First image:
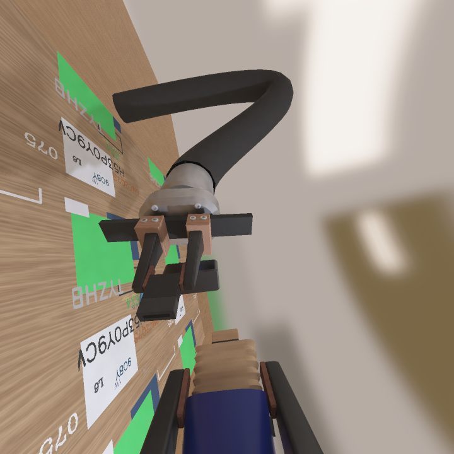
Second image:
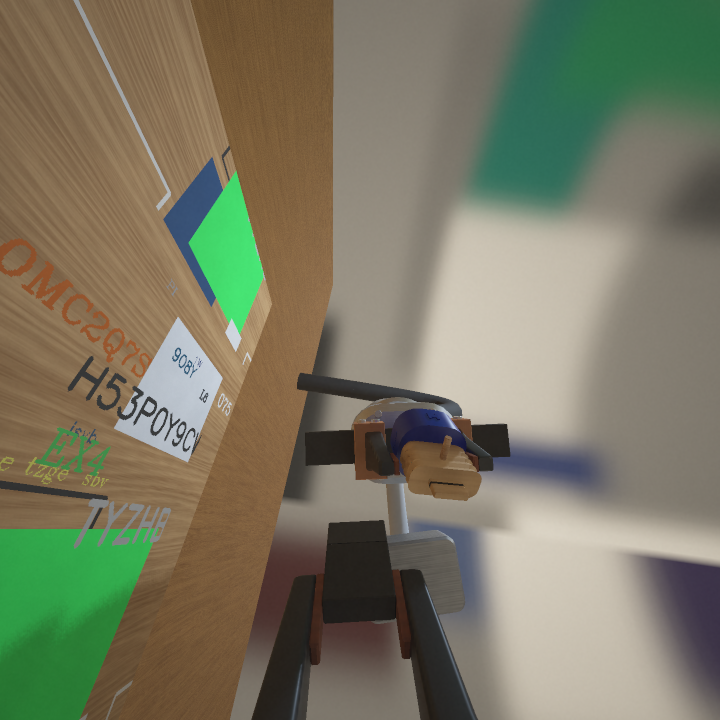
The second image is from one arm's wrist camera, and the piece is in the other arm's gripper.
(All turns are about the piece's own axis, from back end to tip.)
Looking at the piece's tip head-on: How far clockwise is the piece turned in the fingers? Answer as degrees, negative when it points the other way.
10.5
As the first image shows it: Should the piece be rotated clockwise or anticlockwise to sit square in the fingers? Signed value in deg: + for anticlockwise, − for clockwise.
-10.5
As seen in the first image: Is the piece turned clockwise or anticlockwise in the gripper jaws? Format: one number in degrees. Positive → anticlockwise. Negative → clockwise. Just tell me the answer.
10.5
